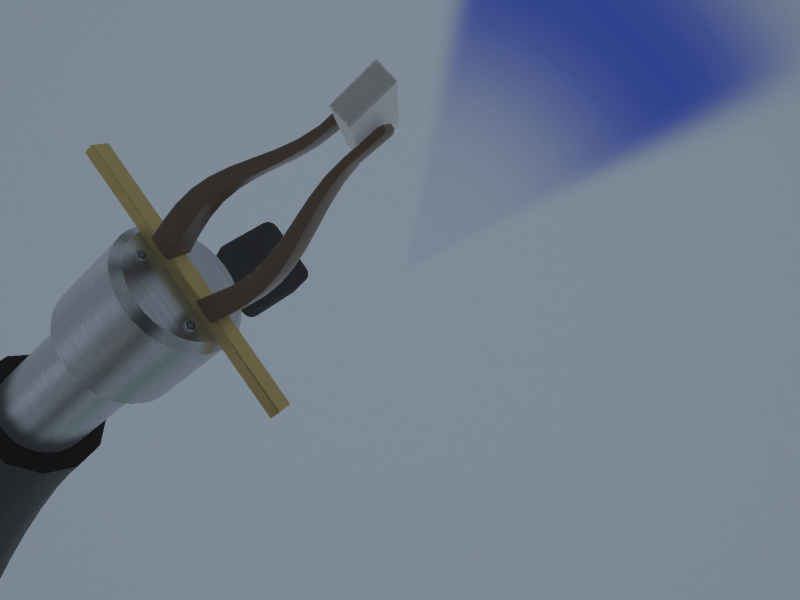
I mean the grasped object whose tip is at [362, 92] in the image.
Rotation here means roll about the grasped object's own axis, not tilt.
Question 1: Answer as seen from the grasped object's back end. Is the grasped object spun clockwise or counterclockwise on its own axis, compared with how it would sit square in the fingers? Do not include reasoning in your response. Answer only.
Clockwise
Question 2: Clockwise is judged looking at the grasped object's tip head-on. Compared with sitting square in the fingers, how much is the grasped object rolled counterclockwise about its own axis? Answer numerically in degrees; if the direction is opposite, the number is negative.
9
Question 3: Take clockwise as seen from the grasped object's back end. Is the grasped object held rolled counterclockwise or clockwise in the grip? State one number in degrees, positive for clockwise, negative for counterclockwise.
9
